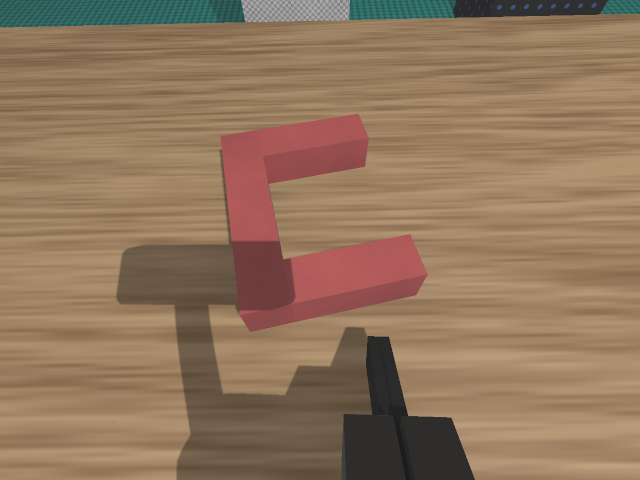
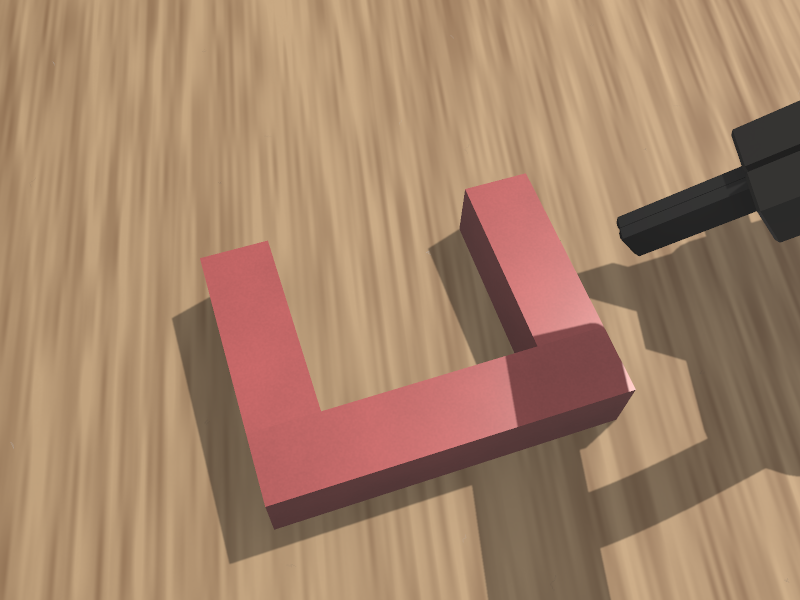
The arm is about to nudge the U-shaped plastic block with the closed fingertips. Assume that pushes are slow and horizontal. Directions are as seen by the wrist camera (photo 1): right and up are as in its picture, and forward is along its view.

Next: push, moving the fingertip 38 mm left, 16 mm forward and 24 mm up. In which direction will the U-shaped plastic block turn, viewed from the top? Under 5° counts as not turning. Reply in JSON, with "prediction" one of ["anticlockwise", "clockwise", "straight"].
{"prediction": "clockwise"}

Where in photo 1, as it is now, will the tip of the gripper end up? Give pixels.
[286, 284]

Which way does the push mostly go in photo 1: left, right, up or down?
left

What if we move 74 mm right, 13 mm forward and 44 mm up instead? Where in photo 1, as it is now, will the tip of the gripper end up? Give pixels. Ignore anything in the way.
[538, 241]

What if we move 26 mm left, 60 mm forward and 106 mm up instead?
[315, 133]

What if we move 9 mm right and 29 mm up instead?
[399, 277]

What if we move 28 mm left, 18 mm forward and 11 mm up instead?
[308, 312]
